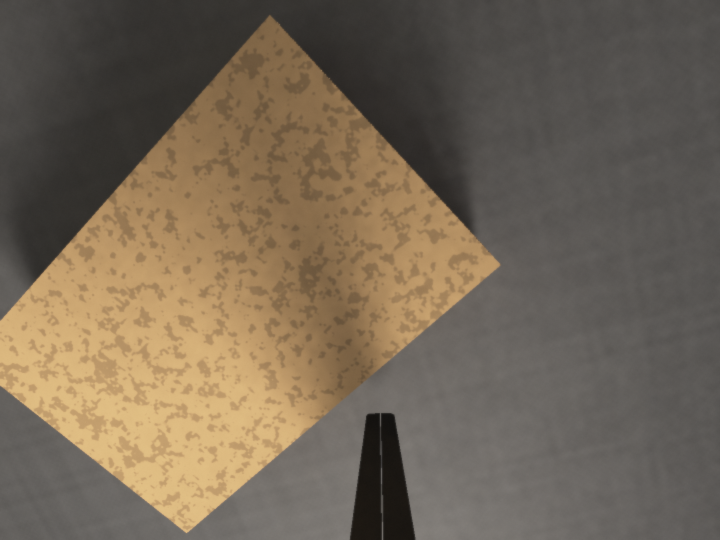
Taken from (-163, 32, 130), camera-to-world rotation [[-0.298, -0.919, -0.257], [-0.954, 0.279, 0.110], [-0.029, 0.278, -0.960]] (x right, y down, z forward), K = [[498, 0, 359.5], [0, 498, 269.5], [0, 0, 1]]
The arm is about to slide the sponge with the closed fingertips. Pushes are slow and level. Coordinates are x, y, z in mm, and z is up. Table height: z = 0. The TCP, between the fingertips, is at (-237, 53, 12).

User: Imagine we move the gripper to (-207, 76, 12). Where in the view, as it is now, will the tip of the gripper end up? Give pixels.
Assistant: (260, 349)

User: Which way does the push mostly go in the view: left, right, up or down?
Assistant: left

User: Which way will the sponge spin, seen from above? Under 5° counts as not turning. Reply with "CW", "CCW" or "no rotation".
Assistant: CW

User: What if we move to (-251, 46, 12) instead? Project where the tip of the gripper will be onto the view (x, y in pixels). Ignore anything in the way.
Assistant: (421, 461)
